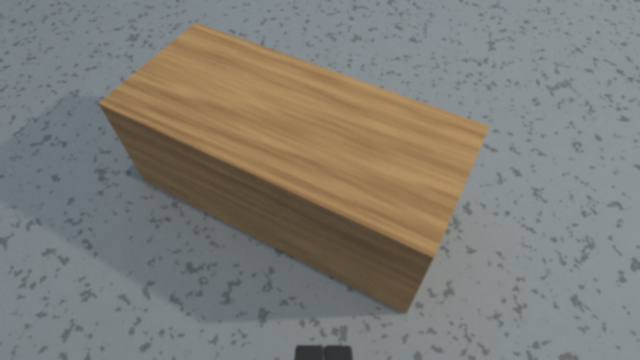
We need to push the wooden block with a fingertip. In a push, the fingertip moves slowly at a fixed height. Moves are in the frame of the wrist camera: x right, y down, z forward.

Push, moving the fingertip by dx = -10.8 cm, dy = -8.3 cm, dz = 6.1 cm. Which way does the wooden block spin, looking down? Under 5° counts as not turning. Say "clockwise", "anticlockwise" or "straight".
straight
